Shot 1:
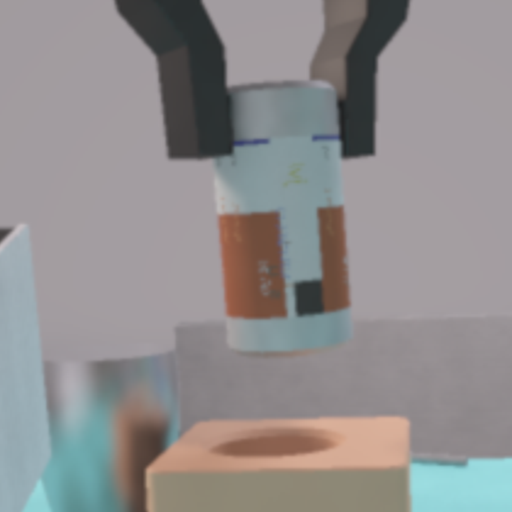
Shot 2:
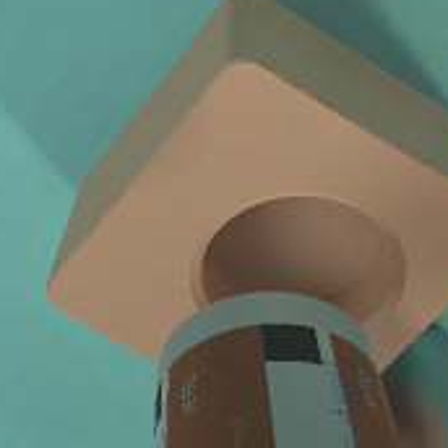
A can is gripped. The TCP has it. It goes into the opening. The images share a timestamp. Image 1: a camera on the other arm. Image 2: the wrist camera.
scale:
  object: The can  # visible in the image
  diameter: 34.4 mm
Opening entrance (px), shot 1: (273, 441)
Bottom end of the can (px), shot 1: (291, 347)
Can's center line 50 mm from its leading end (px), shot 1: (277, 166)
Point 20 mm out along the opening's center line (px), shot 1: (270, 369)
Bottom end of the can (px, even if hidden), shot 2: (265, 365)
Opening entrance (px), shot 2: (298, 280)
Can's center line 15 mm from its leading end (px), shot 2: (272, 423)
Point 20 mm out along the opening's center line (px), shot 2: (304, 345)
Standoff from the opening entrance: 25.4 mm
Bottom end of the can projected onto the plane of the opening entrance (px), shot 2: (262, 281)
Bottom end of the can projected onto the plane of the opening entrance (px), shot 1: (295, 438)

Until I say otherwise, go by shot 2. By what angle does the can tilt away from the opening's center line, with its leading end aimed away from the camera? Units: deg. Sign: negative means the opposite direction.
1.0

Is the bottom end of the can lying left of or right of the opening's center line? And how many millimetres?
Left, 6.7 mm

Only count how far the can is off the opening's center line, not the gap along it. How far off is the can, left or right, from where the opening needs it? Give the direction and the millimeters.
6.7 mm left

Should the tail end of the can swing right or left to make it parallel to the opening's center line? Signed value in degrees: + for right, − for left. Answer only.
-3.0

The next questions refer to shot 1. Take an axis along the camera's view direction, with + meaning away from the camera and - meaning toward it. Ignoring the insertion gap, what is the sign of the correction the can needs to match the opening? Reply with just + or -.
-

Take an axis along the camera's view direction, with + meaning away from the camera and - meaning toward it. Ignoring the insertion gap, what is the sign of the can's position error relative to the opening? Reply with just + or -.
+

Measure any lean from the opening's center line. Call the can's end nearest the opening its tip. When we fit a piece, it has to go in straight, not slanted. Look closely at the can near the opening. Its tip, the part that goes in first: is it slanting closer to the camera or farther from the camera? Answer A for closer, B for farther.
B
